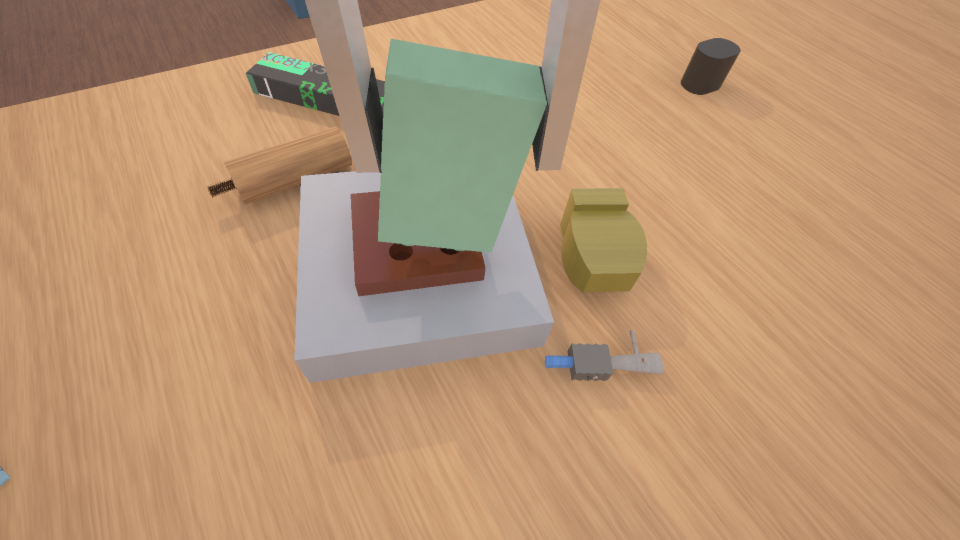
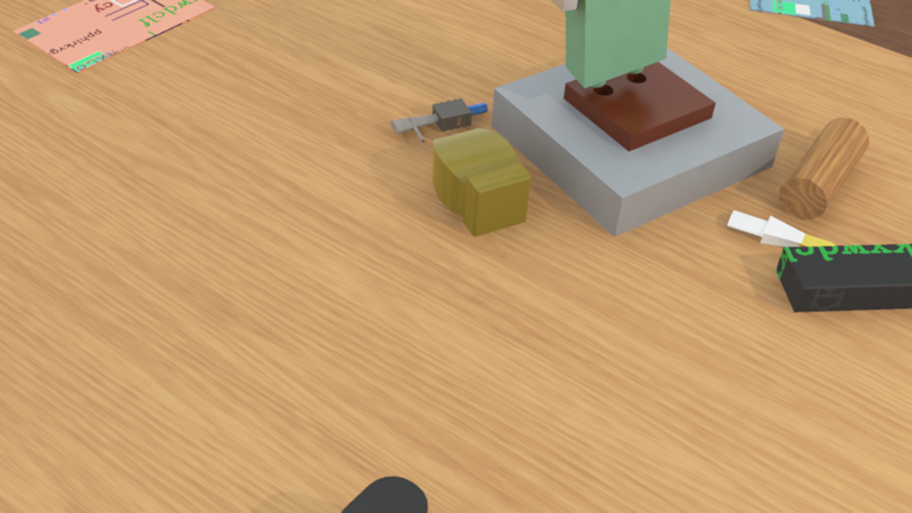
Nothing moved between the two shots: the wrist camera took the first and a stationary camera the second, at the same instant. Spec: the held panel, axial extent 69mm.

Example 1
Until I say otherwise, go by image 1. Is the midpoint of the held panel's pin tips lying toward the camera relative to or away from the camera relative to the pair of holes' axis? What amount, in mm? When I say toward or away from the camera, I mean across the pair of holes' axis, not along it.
toward, 0.4 mm
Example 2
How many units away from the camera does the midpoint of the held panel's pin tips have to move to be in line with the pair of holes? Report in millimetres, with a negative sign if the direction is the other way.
+0.4
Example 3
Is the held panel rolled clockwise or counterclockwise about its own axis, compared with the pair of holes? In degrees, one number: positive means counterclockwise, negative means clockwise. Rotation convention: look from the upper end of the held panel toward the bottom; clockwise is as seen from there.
-9
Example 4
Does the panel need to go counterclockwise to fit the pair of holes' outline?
Yes
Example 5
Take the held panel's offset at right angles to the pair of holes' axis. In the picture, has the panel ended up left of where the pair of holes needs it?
No
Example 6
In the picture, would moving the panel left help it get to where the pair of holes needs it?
Yes
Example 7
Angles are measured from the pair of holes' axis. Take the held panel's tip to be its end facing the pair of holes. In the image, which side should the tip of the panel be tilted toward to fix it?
Right
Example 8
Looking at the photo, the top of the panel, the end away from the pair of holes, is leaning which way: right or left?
right
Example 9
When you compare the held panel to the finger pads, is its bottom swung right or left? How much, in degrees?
left, 11°
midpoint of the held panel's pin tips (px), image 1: (434, 240)
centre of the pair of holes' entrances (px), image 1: (425, 248)
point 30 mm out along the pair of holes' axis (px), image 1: (422, 193)
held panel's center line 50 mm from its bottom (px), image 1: (455, 132)
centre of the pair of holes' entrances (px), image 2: (620, 83)
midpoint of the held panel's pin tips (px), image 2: (615, 75)
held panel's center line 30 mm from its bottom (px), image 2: (617, 18)
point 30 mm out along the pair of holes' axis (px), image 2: (630, 24)
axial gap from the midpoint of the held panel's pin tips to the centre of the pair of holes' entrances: 4.9 mm
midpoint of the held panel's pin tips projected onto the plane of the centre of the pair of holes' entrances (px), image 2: (613, 84)
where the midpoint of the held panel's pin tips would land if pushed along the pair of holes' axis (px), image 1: (434, 248)
